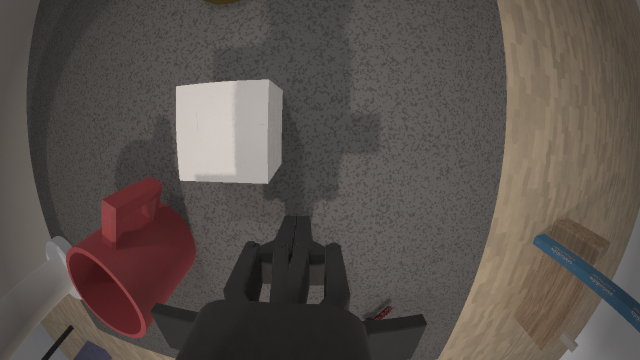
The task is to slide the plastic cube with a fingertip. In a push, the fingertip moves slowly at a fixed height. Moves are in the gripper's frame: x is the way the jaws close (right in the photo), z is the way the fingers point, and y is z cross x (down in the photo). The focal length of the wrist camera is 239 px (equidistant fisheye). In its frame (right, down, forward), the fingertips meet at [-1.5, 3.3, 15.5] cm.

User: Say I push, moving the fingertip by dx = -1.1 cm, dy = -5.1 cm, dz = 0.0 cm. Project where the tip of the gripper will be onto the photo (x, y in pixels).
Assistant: [277, 152]

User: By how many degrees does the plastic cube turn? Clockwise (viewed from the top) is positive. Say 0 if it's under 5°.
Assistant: -11

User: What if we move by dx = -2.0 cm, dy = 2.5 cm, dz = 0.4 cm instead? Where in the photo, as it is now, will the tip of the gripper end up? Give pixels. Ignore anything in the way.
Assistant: [270, 257]
